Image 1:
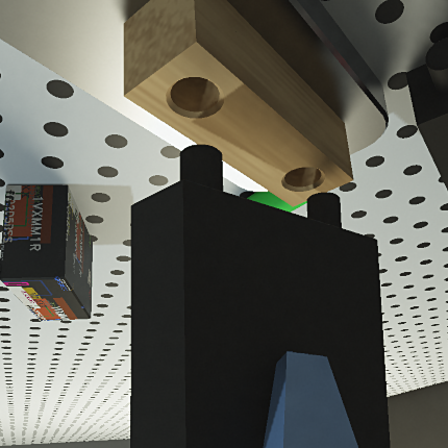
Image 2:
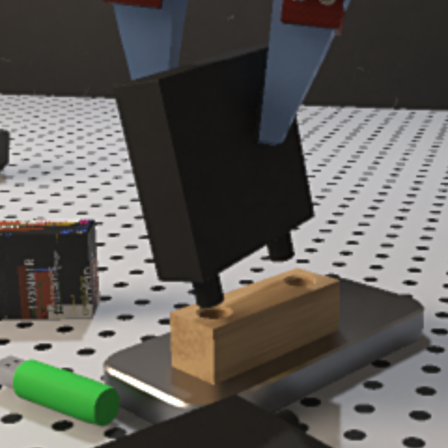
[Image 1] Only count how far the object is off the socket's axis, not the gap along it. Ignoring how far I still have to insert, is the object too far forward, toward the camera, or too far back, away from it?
It's too far back.
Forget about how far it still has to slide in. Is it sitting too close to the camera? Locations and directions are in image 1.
No
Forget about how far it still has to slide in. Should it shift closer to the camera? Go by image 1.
Yes
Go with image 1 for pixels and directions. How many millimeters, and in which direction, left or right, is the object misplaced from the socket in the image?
2.2 mm, right
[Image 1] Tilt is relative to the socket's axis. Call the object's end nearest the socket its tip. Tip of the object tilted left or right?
Right
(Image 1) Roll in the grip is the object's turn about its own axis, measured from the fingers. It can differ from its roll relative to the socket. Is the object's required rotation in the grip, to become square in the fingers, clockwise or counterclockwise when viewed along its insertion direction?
Counterclockwise
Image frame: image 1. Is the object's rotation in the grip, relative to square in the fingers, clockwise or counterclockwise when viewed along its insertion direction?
Clockwise
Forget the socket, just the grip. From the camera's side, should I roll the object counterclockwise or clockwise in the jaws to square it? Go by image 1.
counterclockwise
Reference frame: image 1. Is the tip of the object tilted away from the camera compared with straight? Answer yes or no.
no
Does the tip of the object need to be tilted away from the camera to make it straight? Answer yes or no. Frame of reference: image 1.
yes
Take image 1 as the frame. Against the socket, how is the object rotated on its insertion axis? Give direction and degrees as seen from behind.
Anticlockwise 9°
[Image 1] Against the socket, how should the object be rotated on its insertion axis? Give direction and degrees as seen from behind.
Clockwise 9°
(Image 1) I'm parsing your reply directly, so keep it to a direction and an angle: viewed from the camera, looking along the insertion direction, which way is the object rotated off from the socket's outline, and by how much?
counterclockwise 9°
